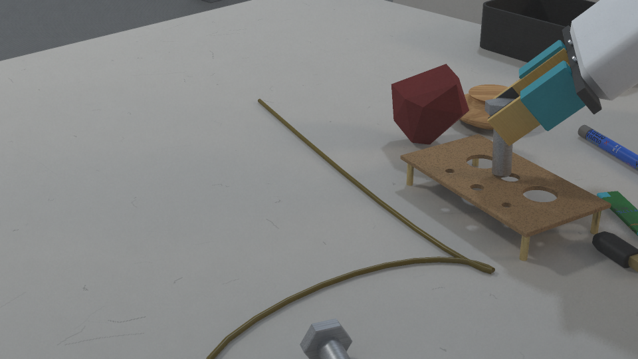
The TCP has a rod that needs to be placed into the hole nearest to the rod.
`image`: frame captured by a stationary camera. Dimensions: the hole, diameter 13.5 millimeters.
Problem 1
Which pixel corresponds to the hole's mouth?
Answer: (510, 177)

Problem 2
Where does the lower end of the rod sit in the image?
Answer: (501, 175)

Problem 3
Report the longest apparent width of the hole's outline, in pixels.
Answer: 20

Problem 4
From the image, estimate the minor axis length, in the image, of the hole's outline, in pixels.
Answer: 9

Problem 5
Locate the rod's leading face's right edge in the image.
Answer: (508, 175)

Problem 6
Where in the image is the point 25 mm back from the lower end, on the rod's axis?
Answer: (502, 140)

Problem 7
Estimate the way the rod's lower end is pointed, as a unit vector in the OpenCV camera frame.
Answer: [0.02, 0.95, 0.30]

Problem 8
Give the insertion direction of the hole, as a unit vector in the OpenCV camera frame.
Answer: [0.01, 0.89, 0.45]

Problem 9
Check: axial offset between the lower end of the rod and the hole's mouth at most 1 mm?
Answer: yes

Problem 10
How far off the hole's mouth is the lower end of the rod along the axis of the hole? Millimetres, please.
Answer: 0.9 mm

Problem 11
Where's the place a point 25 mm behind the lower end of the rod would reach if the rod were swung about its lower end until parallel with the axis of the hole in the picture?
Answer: (504, 142)

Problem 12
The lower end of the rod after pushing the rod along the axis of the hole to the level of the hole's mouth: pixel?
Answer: (501, 176)

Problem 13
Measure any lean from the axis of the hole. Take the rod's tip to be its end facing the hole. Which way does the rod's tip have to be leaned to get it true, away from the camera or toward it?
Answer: Away

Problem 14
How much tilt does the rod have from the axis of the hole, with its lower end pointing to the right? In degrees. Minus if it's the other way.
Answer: 3

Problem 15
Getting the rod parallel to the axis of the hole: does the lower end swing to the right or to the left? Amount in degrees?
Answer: 3° left
